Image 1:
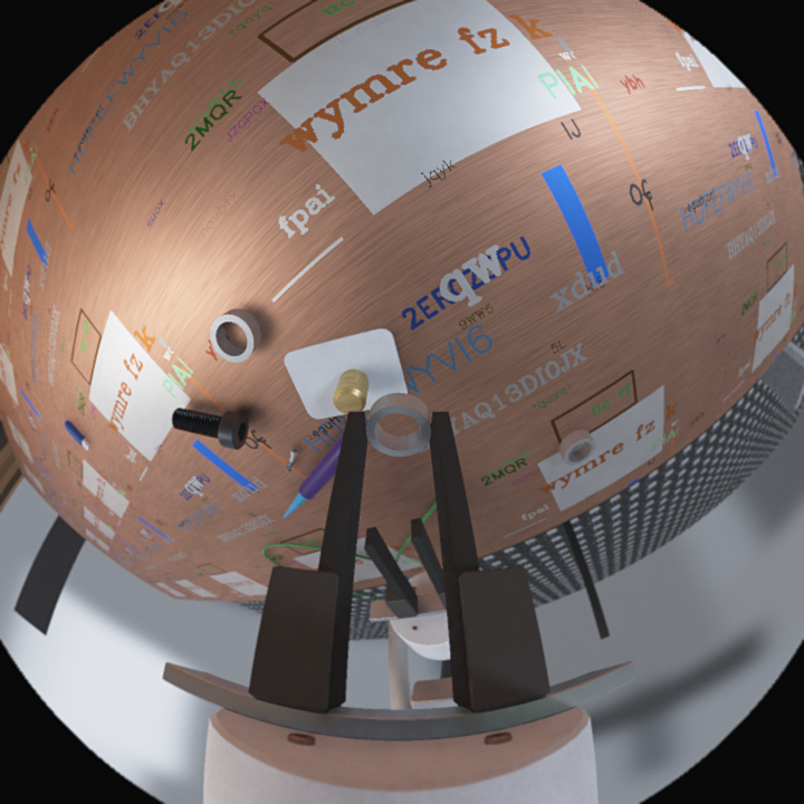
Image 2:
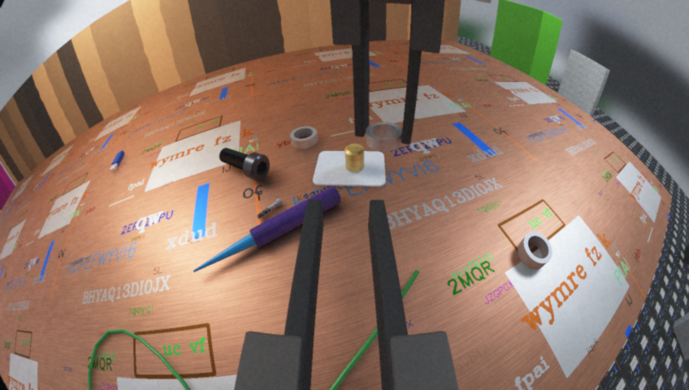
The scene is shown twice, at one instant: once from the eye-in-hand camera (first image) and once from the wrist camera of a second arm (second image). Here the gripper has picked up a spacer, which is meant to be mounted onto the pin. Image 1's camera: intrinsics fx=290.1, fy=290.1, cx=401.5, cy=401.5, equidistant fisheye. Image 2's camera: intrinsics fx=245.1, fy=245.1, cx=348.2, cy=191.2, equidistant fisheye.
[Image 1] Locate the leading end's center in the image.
(399, 418)
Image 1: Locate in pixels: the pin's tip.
(348, 403)
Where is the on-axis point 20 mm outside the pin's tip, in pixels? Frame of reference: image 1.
(342, 429)
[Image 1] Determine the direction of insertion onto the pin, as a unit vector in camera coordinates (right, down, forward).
[-0.01, -0.57, 0.82]
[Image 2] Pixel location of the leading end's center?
(384, 141)
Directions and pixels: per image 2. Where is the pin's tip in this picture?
(354, 147)
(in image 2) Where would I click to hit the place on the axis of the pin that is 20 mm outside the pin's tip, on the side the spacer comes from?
(353, 127)
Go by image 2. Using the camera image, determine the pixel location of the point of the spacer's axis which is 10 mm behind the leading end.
(384, 130)
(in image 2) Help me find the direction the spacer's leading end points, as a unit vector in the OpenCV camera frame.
[0.08, 0.72, 0.68]
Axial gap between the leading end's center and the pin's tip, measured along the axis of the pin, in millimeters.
11.2 mm
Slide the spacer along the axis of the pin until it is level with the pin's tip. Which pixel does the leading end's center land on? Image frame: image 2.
(383, 152)
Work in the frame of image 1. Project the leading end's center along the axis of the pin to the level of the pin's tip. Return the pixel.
(399, 404)
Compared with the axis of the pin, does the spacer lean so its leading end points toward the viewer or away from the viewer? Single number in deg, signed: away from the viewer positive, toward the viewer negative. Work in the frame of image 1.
1
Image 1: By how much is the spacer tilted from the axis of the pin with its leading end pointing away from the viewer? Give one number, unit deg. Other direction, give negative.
1
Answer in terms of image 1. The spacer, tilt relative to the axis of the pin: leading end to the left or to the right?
right
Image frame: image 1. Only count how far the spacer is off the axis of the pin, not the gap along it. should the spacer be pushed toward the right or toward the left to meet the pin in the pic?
toward the left
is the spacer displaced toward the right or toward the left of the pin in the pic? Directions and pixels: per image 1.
toward the right
